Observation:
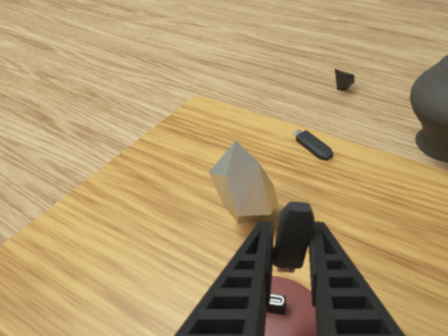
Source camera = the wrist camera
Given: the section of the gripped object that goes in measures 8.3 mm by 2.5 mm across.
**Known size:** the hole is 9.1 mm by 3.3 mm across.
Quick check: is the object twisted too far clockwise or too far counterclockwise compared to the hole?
counterclockwise

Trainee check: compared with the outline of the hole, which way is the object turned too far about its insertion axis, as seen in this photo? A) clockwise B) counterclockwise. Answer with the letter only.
B

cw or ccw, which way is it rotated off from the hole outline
ccw

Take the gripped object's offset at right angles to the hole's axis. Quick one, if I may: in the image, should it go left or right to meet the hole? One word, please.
left

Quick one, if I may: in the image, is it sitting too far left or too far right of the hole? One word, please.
right

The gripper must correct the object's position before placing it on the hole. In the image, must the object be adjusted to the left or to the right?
To the left

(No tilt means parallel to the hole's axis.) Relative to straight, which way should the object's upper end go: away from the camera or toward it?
Its upper end should go toward the camera.

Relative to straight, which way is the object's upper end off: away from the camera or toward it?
Its upper end is off away from the camera.

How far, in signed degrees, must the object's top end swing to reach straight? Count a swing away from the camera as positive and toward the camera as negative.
-3°

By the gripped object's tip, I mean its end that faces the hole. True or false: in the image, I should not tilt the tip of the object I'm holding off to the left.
True

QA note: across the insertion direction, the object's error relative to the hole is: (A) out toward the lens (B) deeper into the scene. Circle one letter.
A

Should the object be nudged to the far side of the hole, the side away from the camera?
Yes
